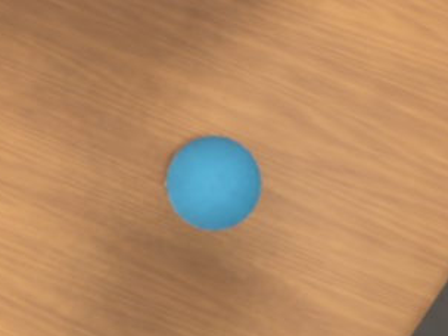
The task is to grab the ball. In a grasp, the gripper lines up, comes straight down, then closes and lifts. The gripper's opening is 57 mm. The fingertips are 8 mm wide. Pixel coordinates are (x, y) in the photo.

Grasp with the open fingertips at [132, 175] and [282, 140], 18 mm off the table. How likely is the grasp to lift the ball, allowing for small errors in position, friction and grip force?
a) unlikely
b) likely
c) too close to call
c
